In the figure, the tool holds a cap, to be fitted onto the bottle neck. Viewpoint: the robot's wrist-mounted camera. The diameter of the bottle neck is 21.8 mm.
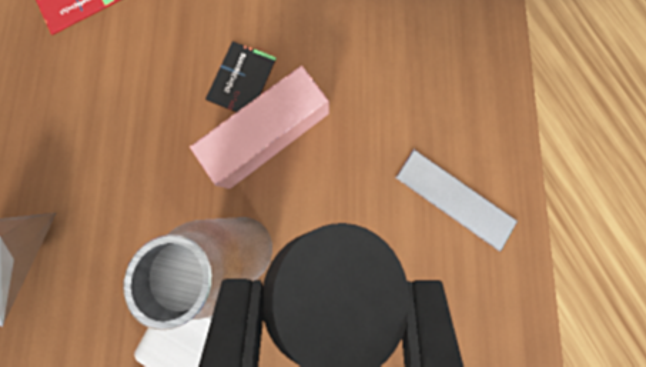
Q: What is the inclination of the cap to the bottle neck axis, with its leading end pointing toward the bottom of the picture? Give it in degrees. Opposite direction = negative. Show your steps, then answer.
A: Leading end at x=322, y=296
10 mm back along its center line: x=334, y=297
If it were straight, that would be at x=322, y=303
The difference has a component of 6.5 px toward the top of the picture
At about 5.65 px/mm, that's 6.5 / 5.65 = 1.2 mm
Its tail end leans asin(1.2 / 10) = 7° that way, so its leading end points toward the bottom of the picture
=> 7
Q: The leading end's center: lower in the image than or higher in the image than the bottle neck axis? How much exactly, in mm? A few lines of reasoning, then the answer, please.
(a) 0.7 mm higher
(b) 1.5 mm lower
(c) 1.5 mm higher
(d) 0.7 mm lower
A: Leading end at x=322, y=296, bottle neck at x=167, y=281
Gap along the axis ≈ 21.0 mm
Pushed straight on, it lands at x=324, y=284
Its miss has a component of 2.9 px toward the bottom of the picture
Scale that way ≈ 4.43 px/mm
Offset = 2.9 / 4.43 = 0.7 mm
=> d
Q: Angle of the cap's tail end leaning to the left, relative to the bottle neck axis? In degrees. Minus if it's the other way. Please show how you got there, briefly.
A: Leading end at x=322, y=296
10 mm back along its center line: x=334, y=297
If it were straight, that would be at x=322, y=303
The difference has a component of 12.4 px to the right
At about 5.09 px/mm, that's 12.4 / 5.09 = 2.4 mm
Its tail end leans asin(2.4 / 10) = 14° that way, so its leading end points to the left
=> -14
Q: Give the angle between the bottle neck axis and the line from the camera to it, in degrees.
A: 16°
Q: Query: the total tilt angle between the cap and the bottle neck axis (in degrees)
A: 16°
